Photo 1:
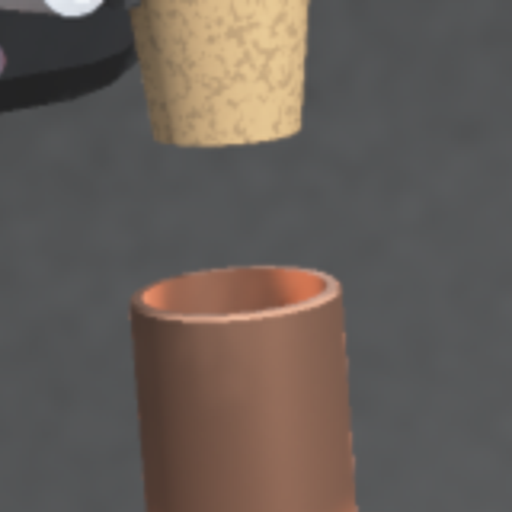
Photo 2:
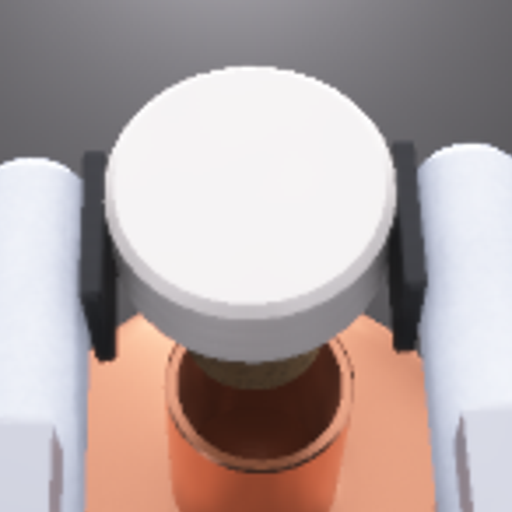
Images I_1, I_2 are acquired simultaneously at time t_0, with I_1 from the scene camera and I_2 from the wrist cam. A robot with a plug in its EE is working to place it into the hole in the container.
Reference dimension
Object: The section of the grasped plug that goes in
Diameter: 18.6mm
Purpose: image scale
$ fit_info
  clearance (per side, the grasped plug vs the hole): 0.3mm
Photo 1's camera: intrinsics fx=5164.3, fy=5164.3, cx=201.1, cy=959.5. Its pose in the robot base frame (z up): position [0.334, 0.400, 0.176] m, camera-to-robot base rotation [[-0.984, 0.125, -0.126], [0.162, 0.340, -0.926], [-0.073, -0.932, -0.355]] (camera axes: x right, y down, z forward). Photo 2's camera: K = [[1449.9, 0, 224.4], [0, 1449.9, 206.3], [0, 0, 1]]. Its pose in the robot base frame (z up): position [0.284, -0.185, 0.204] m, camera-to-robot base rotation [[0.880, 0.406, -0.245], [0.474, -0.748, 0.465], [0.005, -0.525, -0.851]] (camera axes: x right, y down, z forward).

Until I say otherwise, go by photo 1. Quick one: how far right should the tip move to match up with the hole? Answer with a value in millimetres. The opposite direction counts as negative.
-0.3
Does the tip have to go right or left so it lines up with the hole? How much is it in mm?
Left, 0.3 mm
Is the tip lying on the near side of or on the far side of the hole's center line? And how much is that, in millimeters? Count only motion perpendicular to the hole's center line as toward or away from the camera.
Far side, 1.2 mm
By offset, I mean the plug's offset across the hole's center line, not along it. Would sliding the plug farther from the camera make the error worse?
Yes
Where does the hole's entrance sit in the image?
(235, 291)
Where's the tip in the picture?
(226, 132)
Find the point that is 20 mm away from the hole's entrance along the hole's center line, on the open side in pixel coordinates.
(221, 100)
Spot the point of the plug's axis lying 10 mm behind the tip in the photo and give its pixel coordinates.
(220, 35)
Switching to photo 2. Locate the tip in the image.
(254, 323)
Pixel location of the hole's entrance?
(259, 382)
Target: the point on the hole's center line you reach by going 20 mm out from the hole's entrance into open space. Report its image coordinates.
(264, 301)
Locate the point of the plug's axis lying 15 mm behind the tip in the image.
(251, 257)
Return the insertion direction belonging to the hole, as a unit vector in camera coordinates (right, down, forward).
[0.00, 0.53, 0.85]
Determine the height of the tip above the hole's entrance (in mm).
16.4 mm
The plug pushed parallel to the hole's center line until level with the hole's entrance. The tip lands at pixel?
(250, 388)
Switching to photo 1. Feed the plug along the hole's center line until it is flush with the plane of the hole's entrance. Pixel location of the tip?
(238, 288)
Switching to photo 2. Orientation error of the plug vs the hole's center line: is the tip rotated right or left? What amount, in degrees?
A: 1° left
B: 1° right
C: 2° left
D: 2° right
D
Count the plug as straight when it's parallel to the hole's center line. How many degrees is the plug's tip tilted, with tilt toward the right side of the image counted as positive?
2°
